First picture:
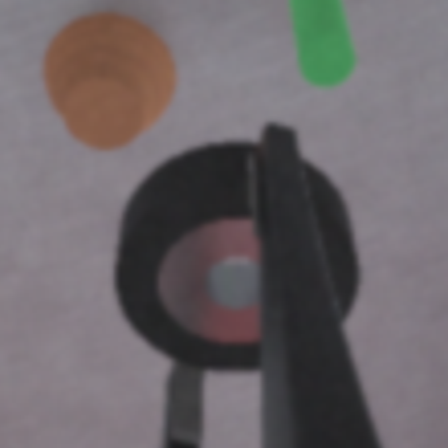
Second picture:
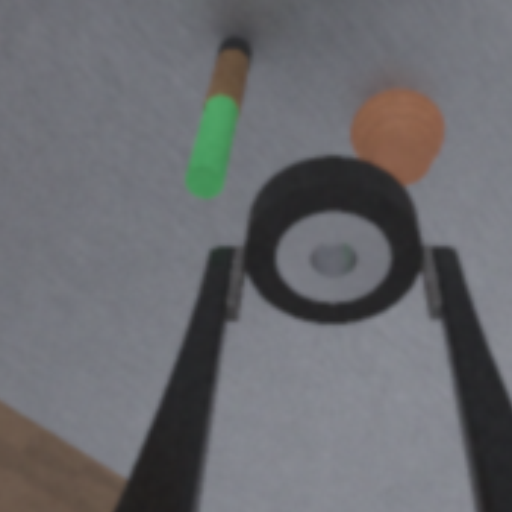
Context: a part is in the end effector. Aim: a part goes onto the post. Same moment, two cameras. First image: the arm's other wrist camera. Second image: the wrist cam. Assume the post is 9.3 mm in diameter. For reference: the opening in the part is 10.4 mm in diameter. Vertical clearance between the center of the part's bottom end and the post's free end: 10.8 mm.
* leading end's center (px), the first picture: (235, 239)
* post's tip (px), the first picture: (327, 61)
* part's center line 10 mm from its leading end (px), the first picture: (236, 275)
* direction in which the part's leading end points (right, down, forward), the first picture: [-0.01, -0.62, 0.78]
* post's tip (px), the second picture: (204, 182)
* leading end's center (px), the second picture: (333, 227)
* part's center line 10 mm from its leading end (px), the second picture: (333, 253)
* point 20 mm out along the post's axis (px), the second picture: (192, 230)
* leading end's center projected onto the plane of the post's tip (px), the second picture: (332, 202)
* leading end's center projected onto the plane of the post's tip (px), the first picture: (234, 204)

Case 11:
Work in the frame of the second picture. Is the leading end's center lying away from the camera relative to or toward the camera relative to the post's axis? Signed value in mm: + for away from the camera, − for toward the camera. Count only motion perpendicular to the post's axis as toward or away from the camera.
1.5

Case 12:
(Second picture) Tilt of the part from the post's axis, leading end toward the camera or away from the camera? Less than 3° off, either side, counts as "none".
none

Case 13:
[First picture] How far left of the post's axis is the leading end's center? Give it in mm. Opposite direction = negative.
18.1

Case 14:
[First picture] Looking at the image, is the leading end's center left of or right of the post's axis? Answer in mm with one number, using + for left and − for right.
18.1

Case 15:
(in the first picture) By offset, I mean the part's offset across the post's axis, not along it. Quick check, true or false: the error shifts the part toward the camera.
False
